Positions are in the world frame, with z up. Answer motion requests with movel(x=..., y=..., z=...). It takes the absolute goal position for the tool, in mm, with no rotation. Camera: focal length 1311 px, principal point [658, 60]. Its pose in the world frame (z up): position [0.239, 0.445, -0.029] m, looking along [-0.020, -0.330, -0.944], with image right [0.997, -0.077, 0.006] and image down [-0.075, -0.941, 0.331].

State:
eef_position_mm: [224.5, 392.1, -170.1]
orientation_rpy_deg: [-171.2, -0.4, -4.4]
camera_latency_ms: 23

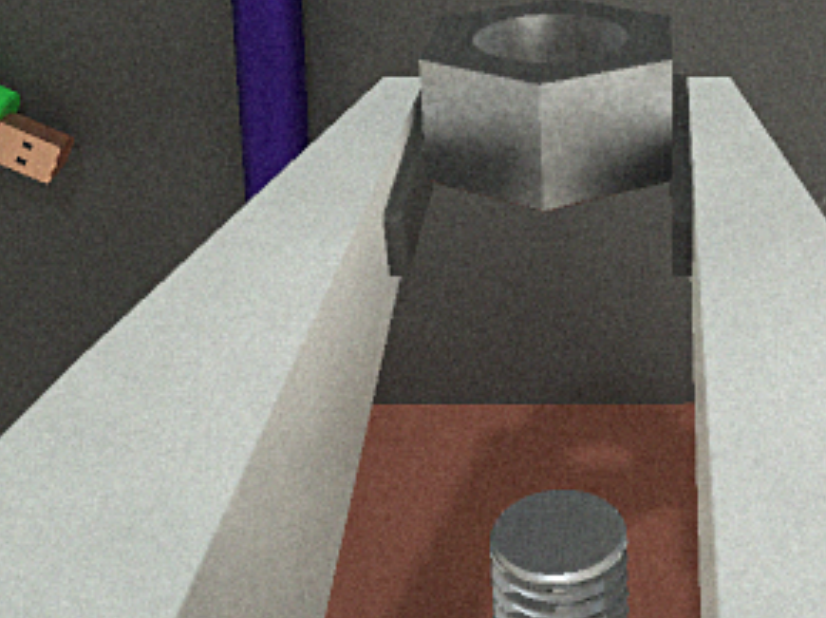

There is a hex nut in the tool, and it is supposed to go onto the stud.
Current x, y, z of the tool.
[224.5, 392.1, -170.1]
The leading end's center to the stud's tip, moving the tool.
movel(x=221.3, y=350.4, z=-159.8)
